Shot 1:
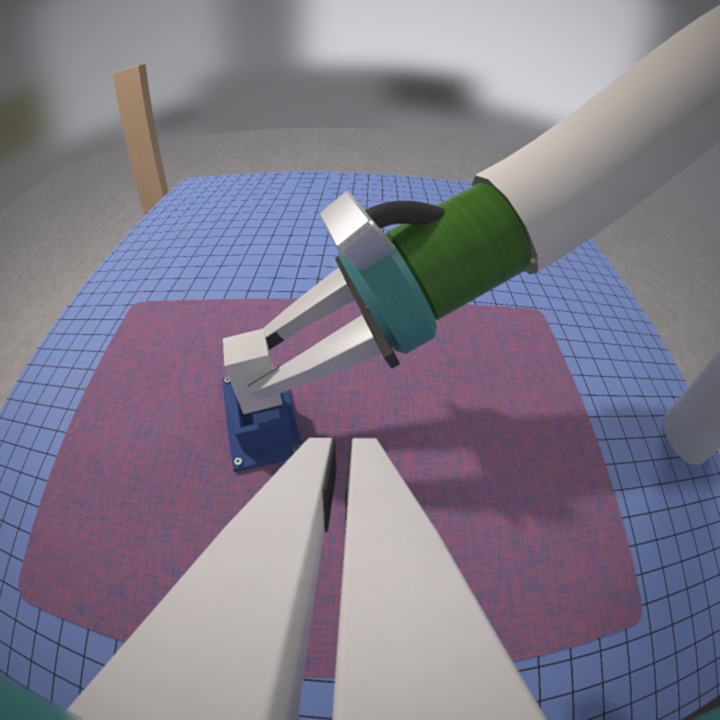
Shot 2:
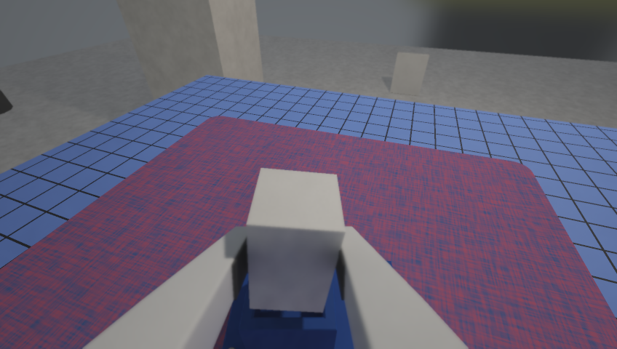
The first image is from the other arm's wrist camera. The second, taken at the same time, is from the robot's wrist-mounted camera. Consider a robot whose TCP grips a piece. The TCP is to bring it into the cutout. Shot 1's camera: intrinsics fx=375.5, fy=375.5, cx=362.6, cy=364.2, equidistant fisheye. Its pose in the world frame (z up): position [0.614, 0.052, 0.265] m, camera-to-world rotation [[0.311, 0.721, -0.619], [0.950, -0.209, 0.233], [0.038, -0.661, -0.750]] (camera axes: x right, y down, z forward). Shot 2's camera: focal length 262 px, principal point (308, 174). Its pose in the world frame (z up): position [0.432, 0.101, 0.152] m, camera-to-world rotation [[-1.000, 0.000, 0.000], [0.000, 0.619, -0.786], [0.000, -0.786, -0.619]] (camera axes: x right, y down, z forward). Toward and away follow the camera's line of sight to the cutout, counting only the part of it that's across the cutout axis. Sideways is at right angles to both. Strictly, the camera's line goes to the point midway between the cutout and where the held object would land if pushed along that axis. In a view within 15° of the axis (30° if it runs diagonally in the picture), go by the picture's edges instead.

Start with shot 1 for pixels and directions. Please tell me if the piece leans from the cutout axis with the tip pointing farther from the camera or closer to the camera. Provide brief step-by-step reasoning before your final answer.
Tip at (260, 394)
30 mm back along its center line: (250, 365)
If it were straight, that would be at (252, 368)
The difference has a component of 3.6 px farther from the camera
At about 1.08 px/mm, that's 3.6 / 1.08 = 3.3 mm
Its rear end leans asin(3.3 / 30) = 6° that way, so its tip points closer to the camera
So: closer
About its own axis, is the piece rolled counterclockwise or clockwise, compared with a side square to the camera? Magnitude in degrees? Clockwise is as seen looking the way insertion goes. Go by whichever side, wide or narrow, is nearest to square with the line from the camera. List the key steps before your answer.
Across its tip, its midline runs from (241, 399) to (279, 390)
Square to the camera, that would run from (242, 401) to (278, 388)
So it's rolled about 7° clockwise
So: clockwise, 7°
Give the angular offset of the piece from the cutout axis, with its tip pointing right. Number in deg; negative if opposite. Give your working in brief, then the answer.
Tip at (260, 394)
30 mm back along its center line: (250, 365)
If it were straight, that would be at (252, 368)
The difference has a component of 1.5 px left
At about 1.45 px/mm, that's 1.5 / 1.45 = 1.0 mm
Its rear end leans asin(1.0 / 30) = 2° that way, so its tip points right
So: 2
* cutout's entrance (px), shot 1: (257, 405)
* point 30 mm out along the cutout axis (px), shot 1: (250, 381)
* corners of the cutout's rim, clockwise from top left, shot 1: (236, 394), (273, 386), (280, 417), (241, 426)
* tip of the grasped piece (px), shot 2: (288, 277)
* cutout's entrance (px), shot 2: (290, 283)
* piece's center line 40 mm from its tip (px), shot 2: (296, 211)
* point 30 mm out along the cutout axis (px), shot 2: (287, 244)
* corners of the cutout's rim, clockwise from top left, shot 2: (263, 256), (320, 256), (323, 316), (253, 316)
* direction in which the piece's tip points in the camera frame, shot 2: [-0.11, 0.81, 0.58]
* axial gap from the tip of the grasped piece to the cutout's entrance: 12.4 mm
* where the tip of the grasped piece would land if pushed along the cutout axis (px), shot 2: (290, 291)
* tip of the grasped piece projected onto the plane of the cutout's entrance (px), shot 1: (263, 404)
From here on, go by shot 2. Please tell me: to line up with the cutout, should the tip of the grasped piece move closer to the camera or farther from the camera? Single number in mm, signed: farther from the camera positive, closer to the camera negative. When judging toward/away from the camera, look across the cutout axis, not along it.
4.2
